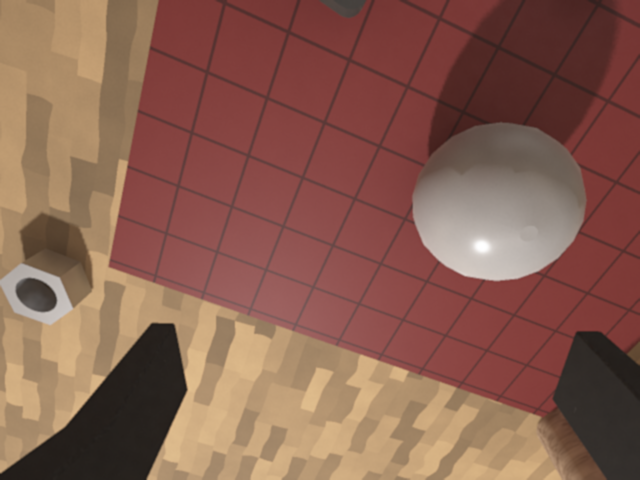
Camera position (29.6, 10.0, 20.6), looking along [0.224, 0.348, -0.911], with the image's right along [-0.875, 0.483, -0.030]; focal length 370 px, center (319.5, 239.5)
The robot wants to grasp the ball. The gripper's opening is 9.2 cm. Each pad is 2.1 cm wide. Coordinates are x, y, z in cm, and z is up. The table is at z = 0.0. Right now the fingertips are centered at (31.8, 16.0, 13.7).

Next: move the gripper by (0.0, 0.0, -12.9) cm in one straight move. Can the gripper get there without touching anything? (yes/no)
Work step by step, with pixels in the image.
Path of the gripper's tip: (369, 363) to (348, 198)
Height above the table: 13.7 cm to 0.8 cm
After 6.8 cm, a finger hits the ball at (485, 228).
Answer: no

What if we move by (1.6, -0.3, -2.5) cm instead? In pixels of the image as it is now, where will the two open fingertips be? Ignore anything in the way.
(163, 315) and (460, 320)

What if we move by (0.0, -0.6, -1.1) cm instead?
(182, 313) and (533, 320)

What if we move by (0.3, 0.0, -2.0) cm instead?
(197, 316) and (512, 321)

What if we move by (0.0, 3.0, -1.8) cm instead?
(260, 383) and (554, 390)

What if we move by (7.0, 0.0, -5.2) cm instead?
(94, 331) and (315, 335)

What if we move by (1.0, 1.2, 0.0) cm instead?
(179, 404) and (534, 413)
